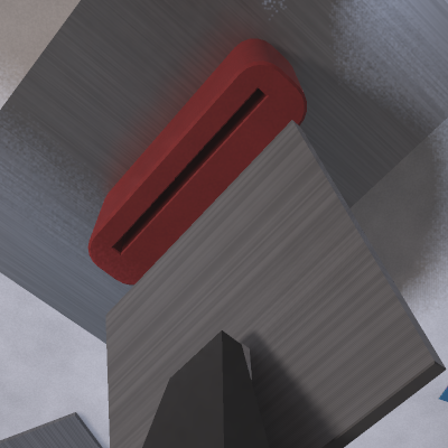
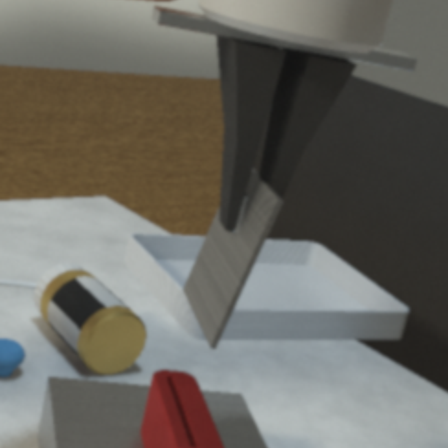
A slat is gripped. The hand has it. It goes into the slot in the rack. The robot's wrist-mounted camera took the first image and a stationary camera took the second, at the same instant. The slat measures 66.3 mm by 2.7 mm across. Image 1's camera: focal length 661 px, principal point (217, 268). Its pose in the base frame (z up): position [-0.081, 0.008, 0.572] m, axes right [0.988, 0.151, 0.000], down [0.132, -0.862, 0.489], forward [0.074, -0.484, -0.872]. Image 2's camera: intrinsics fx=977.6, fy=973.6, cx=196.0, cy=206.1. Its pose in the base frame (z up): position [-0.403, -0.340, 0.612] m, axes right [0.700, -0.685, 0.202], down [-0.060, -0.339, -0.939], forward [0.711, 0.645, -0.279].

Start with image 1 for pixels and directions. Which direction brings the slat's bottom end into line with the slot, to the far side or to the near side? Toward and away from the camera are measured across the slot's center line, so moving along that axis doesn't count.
far side

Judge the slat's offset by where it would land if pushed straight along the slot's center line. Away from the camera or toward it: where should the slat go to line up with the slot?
Away from it

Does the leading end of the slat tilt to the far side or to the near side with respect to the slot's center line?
near side

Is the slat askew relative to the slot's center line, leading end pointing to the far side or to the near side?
near side

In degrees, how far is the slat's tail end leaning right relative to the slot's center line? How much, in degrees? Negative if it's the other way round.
+9.6

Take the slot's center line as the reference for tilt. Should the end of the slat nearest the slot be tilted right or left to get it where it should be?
right
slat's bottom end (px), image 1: (195, 227)
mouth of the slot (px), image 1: (185, 176)
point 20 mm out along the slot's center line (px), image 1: (182, 203)
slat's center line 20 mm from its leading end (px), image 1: (208, 279)
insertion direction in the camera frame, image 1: [0.00, -0.49, 0.87]
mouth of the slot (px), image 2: (181, 409)
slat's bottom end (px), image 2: (197, 317)
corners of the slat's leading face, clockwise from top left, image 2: (182, 289), (187, 291), (215, 349), (209, 347)
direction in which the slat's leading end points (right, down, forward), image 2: [-0.39, 0.89, 0.22]
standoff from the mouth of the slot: 45.5 mm
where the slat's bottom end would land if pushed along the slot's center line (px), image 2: (178, 402)
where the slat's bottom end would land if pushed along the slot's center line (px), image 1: (200, 160)

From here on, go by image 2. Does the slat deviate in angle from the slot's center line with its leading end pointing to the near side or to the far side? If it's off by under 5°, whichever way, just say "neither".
neither

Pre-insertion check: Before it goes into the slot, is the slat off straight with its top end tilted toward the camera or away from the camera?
Its top end is tilted 3.7° away from the camera.
